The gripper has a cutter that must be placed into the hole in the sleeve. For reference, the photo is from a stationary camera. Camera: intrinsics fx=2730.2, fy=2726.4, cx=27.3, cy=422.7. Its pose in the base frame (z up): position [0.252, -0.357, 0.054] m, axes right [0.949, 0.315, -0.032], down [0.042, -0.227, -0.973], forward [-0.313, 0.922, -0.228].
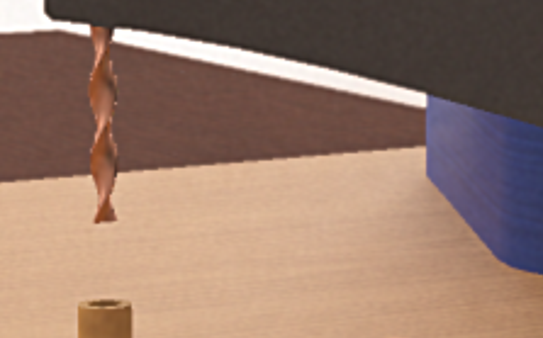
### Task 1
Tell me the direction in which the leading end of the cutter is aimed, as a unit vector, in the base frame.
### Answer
[0.00, -0.02, -1.00]
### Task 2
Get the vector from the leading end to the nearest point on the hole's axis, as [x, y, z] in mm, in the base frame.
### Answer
[-0.1, -0.9, 0.0]
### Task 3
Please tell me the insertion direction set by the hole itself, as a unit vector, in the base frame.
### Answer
[0.00, 0.00, -1.00]
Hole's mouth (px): (104, 303)
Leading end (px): (105, 221)
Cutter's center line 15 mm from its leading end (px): (103, 97)
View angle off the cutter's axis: 82 deg
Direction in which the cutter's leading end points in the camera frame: [0.02, 0.98, 0.21]
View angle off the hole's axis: 79 deg
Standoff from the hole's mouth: 9.9 mm
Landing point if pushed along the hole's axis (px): (107, 302)
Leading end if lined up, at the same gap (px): (102, 222)
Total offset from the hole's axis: 0.9 mm
